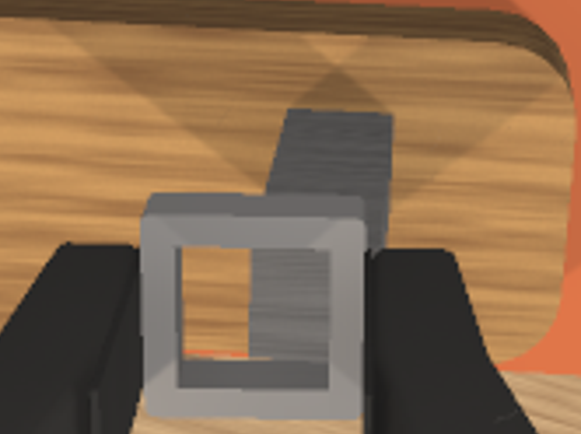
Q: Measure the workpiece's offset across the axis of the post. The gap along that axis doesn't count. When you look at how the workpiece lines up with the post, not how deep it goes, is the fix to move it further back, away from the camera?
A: Yes

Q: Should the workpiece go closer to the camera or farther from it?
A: Farther

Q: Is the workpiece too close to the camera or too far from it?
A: Too close

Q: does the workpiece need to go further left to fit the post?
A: no

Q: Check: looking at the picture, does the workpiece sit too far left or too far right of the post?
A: Too far left

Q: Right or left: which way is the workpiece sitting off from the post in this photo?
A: left
